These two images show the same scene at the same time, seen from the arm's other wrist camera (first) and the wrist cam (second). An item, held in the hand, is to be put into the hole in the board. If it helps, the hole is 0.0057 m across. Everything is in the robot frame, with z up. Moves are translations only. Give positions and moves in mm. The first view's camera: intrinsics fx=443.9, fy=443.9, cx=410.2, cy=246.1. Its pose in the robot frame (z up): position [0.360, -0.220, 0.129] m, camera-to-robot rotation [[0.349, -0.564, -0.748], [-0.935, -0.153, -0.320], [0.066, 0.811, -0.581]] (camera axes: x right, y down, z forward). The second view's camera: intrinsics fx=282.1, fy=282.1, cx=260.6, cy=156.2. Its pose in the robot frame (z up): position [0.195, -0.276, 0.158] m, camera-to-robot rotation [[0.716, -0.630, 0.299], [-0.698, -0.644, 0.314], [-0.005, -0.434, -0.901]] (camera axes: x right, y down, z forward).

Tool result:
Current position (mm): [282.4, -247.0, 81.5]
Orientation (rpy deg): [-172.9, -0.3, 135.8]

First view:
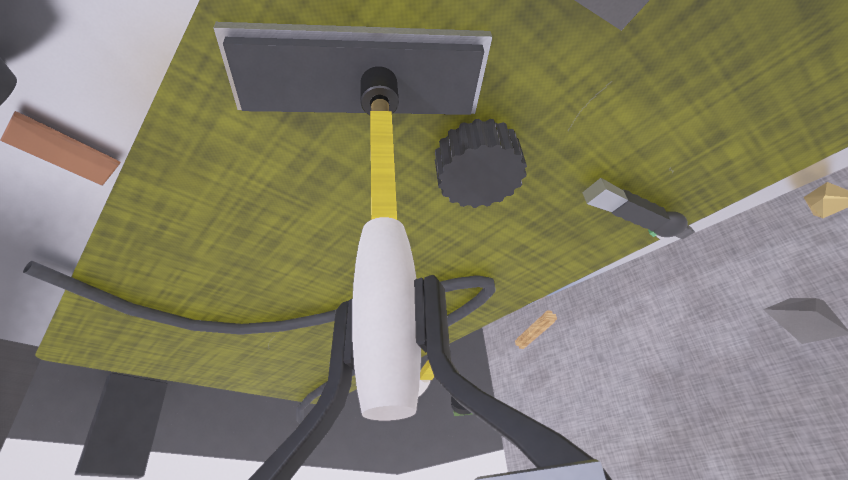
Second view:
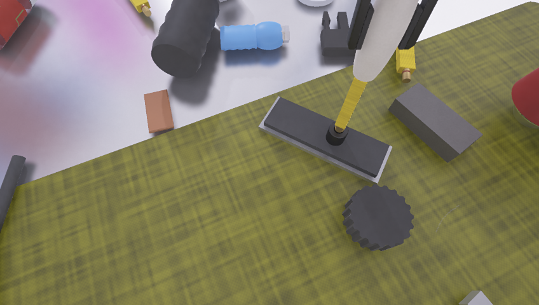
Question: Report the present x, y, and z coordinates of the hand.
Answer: [282.4, -247.0, 81.5]
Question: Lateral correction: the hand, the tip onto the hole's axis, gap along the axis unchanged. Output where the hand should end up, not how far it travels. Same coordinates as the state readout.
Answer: [282.6, -246.9, 81.5]
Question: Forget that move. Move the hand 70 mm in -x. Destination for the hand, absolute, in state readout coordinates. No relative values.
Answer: [212.4, -247.0, 81.5]
